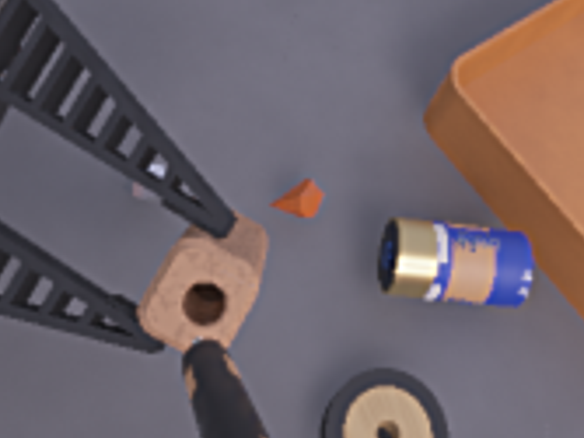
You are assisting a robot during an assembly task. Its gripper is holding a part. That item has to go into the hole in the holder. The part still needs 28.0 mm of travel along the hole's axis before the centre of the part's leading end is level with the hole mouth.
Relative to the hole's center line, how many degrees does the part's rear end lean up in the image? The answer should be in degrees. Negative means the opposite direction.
1
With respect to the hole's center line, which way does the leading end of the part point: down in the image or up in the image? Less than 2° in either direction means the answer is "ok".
ok
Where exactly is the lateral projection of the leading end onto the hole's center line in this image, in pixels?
(191, 330)
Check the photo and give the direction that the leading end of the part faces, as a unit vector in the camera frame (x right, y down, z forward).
[-0.31, 0.08, 0.95]
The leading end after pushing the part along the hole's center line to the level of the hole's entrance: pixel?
(207, 311)
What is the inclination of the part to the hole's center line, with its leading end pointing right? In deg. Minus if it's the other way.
-11
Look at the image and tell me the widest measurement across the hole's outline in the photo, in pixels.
45
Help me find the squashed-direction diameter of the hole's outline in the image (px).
43
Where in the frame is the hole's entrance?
(203, 304)
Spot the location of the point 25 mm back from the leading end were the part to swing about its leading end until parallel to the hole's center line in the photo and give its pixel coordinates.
(183, 370)
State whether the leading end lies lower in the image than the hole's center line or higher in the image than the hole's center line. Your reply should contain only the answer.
Lower
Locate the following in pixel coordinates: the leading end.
(196, 338)
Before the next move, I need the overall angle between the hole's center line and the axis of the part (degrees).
11
